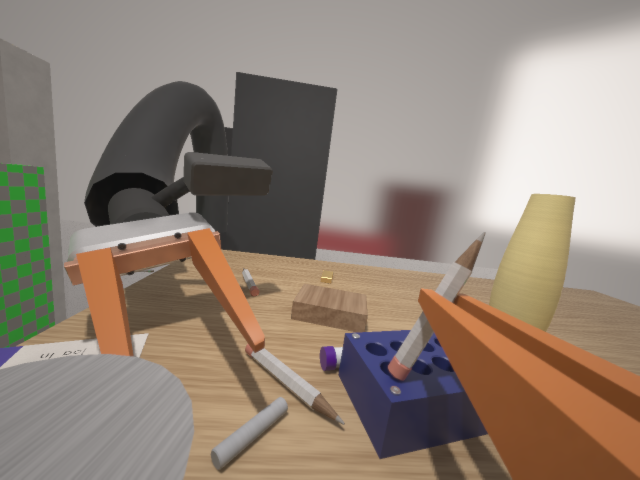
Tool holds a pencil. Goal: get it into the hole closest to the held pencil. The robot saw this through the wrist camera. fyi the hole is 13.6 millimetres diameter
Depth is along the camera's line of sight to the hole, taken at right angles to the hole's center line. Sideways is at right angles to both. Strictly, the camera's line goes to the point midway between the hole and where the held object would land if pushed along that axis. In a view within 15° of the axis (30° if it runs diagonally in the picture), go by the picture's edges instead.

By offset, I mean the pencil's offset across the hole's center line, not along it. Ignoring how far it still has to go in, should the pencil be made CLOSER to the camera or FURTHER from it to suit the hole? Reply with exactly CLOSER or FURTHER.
FURTHER
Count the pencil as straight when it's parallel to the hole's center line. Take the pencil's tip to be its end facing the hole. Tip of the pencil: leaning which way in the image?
Left
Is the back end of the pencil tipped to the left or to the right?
right
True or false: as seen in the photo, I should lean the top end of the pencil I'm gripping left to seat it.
True
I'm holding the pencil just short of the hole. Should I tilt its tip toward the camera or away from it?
Away from the camera.
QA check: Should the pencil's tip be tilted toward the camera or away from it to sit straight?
The tip should be tilted 10° away from the camera.
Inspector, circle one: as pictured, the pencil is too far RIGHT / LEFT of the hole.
Right
